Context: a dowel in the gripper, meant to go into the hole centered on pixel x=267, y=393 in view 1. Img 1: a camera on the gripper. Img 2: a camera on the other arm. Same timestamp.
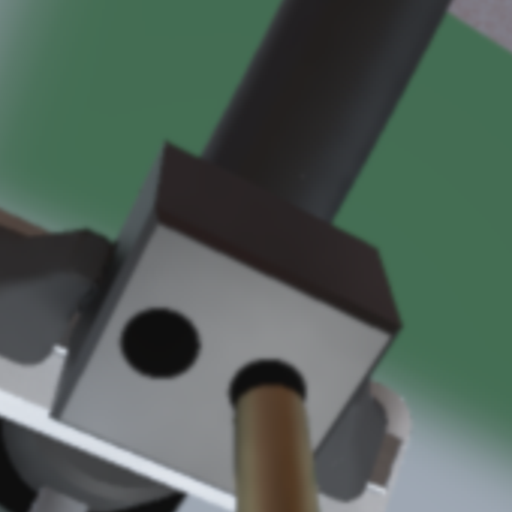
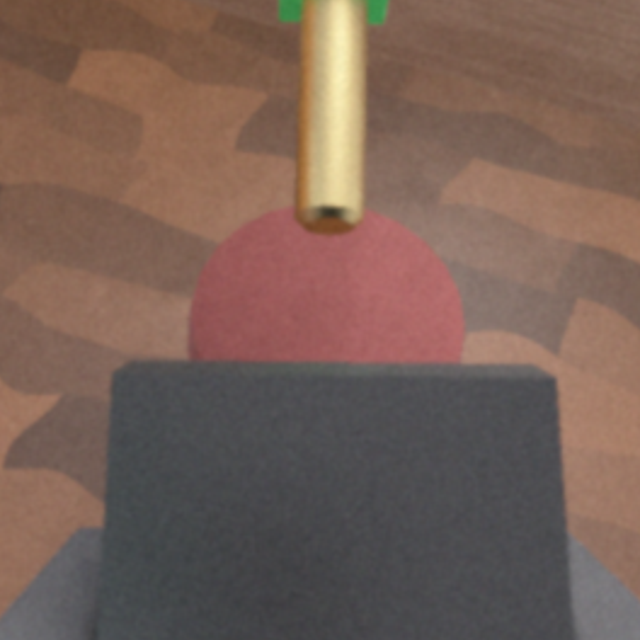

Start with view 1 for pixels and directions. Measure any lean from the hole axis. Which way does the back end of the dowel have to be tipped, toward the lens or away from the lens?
Toward the lens

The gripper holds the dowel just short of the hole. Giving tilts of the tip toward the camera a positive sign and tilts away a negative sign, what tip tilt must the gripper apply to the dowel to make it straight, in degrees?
-2°

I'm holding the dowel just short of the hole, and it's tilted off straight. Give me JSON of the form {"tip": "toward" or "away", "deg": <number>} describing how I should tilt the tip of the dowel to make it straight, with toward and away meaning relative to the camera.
{"tip": "away", "deg": 2}

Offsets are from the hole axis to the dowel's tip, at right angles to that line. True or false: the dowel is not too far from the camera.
True

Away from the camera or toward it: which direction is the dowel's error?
Toward the camera.
